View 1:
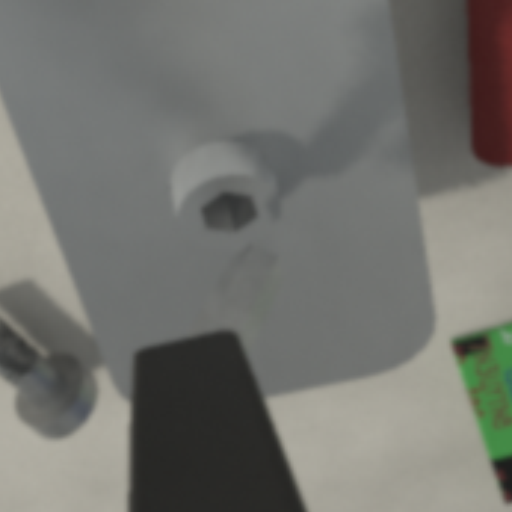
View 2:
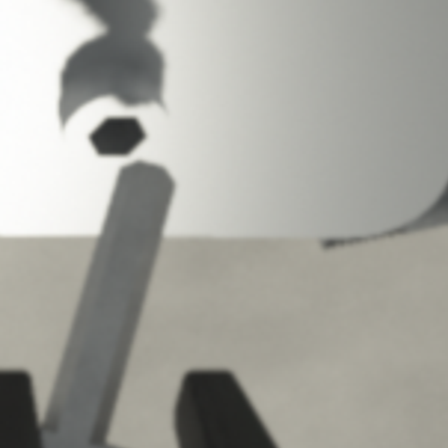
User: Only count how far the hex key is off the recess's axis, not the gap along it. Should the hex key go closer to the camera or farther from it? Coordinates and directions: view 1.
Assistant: Closer
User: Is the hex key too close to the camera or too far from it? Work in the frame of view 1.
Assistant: Too far
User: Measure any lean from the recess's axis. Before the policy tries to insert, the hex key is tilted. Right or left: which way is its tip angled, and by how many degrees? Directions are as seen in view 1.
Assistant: Right, 21.1 degrees
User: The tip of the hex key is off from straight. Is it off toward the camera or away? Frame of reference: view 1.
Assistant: away
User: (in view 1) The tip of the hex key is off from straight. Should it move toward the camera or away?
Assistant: toward
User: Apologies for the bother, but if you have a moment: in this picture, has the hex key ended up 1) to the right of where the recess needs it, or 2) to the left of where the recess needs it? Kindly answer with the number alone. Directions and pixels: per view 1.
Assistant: 1
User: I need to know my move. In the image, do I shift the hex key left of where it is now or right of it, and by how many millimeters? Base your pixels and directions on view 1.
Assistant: Left of it, 2 mm
